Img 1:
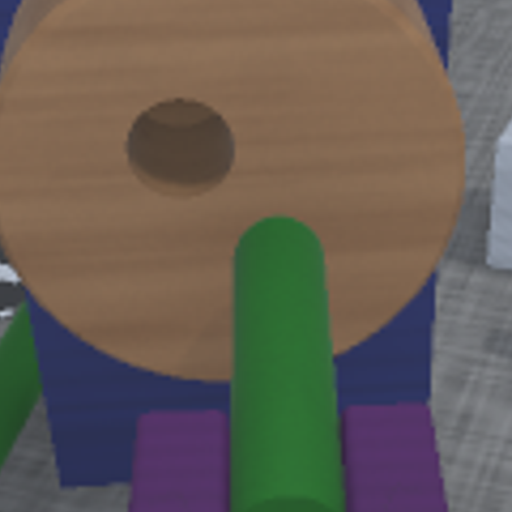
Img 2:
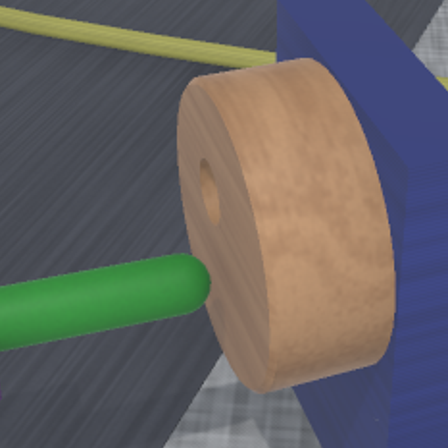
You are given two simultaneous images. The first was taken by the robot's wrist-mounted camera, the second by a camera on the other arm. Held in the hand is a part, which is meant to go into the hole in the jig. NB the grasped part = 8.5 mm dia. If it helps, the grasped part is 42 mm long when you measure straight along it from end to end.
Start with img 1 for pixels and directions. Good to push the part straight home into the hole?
Not yet. Swing the part's back end 3° to the right, pivoting on its tip. Move the part 8.4 mm to the left and 8.5 mm nearer to the camera. Then guide it straight in.
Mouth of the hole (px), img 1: [180, 150]
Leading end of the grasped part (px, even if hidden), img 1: [278, 239]
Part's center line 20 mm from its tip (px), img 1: [282, 362]
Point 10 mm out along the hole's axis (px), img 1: [182, 203]
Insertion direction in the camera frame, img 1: [-0.08, -0.64, 0.76]
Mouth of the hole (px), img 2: [209, 191]
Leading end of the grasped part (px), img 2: [209, 278]
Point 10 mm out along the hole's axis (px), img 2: [141, 206]
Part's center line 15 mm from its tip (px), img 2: [104, 298]
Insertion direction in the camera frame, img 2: [0.94, -0.17, 0.29]
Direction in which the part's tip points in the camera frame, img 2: [0.96, -0.14, 0.25]
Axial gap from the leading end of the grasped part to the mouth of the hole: 2.8 mm
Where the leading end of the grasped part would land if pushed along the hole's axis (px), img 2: [228, 274]
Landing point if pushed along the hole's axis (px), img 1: [276, 224]

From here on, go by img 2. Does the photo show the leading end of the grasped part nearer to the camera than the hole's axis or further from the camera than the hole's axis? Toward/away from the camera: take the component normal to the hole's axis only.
Nearer
